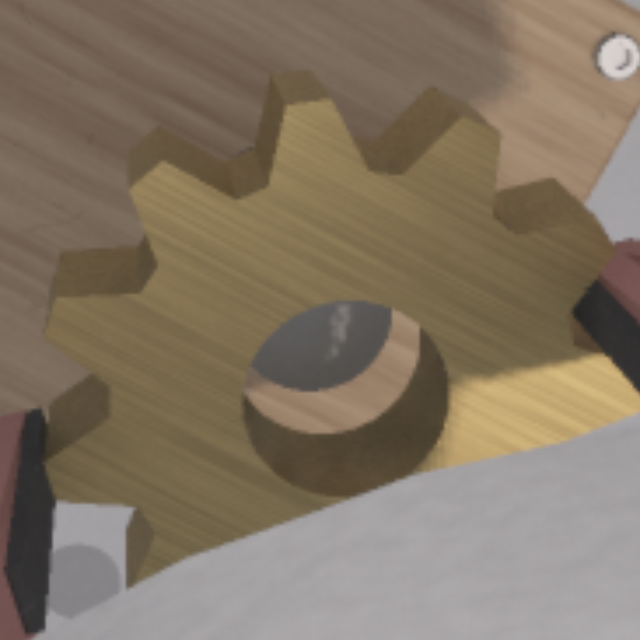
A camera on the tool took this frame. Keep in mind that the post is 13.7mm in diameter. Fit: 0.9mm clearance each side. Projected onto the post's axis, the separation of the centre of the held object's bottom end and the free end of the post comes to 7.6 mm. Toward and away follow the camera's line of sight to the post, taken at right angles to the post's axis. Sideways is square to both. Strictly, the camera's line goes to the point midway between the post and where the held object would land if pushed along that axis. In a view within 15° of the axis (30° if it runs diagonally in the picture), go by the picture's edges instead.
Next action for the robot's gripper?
It's lined up and straight, so guide it straight on.

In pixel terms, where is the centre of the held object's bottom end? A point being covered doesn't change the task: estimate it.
(325, 344)

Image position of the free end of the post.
(312, 315)

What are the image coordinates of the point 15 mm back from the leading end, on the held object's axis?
(346, 399)

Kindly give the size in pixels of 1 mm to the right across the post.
11.8

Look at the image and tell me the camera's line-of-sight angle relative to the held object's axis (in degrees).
17 degrees

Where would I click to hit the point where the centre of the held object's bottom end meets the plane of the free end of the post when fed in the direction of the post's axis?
(316, 320)

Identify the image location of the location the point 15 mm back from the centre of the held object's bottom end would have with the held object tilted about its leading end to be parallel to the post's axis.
(346, 399)

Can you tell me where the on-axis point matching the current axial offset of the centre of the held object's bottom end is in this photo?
(321, 339)
